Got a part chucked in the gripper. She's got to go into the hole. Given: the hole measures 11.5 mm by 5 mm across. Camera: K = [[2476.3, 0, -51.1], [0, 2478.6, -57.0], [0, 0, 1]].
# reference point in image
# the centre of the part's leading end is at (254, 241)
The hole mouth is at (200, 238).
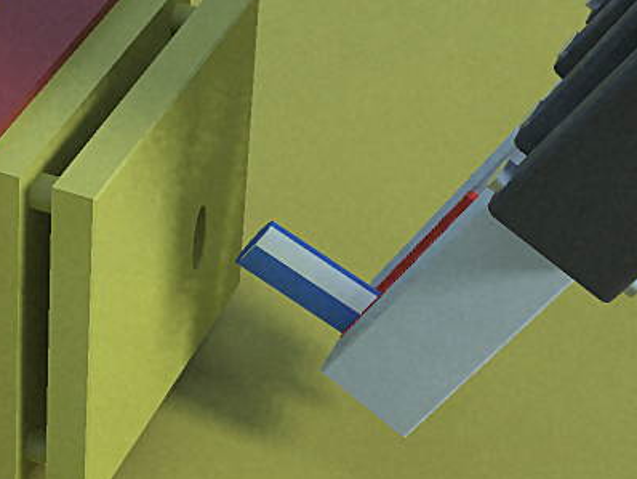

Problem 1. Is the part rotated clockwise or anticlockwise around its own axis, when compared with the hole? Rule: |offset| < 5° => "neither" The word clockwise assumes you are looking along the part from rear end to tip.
neither

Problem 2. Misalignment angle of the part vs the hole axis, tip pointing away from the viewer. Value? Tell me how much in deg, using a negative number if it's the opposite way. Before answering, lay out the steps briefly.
If it were straight, the part would be seen about 75° from end-on
It's seen about 103° from end-on
Its rear end leans 103 - 75 = 28° away from the viewer, so its tip points toward the viewer
=> -28

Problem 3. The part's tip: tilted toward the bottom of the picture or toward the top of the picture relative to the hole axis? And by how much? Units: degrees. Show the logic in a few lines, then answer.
Tip at (254, 241)
10 mm back along its center line: (309, 279)
If it were straight, that would be at (318, 260)
The difference has a component of 20.3 px toward the bottom of the picture
At about 6.87 px/mm, that's 20.3 / 6.87 = 3.0 mm
Its rear end leans asin(3.0 / 10) = 17° that way, so its tip points toward the top of the picture
=> up, 17°

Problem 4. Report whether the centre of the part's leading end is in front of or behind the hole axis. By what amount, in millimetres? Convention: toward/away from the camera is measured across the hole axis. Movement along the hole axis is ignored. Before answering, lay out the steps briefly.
Tip at (254, 241), hole at (200, 238)
Gap along the axis ≈ 9.0 mm
Pushed straight in, it lands at (196, 225)
Its miss has a component of 6.6 px toward the viewer
Scale that way ≈ 1.87 px/mm
Offset = 6.6 / 1.87 = 3.5 mm
=> in front, 3.5 mm
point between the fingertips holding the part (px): (389, 355)
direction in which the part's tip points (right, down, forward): [-0.83, -0.55, -0.06]
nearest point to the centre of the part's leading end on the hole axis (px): (256, 255)
